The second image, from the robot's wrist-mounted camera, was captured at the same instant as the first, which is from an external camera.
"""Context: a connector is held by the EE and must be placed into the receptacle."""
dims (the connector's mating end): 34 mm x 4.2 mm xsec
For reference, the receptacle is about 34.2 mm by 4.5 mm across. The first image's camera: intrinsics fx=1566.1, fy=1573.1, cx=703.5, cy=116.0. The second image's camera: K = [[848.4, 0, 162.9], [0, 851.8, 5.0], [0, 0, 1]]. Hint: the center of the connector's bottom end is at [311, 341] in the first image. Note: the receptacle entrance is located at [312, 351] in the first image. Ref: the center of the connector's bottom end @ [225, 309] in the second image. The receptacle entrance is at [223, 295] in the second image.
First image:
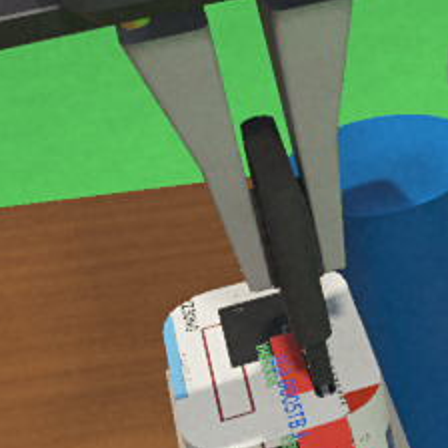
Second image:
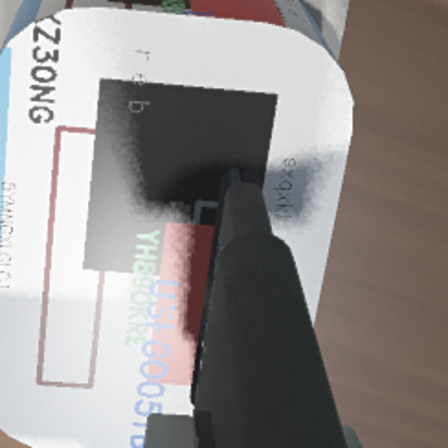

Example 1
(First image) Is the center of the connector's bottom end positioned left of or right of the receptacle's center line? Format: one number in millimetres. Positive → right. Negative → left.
0.1
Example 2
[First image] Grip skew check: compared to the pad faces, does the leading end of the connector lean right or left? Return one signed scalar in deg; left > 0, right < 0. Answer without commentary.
0
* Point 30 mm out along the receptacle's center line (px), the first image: [284, 232]
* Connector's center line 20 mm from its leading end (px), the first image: [292, 262]
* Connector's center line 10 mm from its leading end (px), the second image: [235, 373]
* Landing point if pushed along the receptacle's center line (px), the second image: [223, 295]
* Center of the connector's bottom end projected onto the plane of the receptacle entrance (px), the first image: [313, 351]
